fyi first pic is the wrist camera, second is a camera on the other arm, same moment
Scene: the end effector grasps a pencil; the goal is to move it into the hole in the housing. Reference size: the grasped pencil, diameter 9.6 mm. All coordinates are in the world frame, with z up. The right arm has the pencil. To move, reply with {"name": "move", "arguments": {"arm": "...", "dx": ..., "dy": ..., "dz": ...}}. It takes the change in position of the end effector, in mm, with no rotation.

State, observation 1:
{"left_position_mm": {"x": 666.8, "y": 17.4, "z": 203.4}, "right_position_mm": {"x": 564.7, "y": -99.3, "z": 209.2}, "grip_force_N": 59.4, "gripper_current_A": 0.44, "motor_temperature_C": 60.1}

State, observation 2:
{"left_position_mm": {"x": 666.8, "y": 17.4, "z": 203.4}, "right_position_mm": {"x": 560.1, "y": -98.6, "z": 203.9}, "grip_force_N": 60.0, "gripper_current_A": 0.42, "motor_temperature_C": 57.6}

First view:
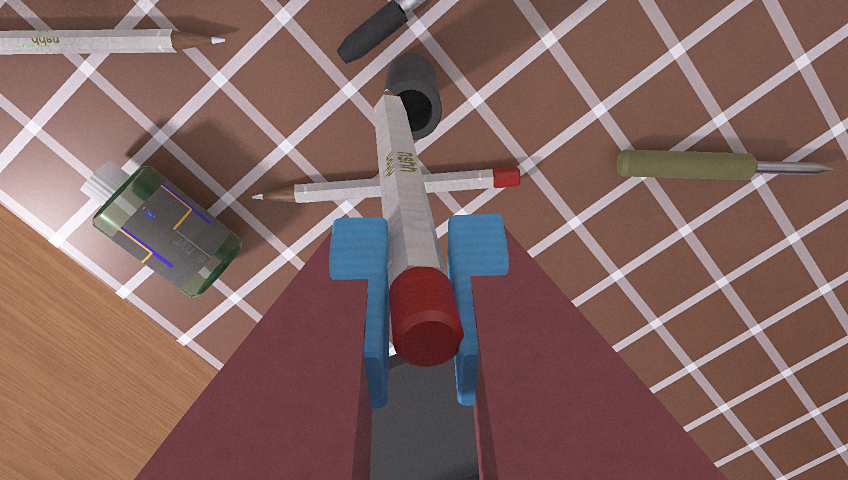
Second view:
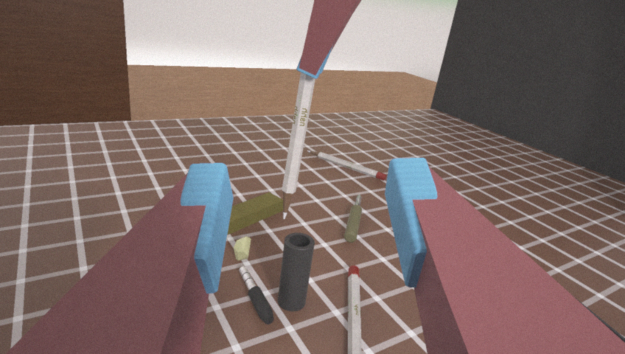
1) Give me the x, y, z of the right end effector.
{"x": 560.1, "y": -98.6, "z": 203.9}

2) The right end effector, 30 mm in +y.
{"name": "move", "arguments": {"arm": "right", "dx": 0.0, "dy": 30.0, "dz": 0.0}}
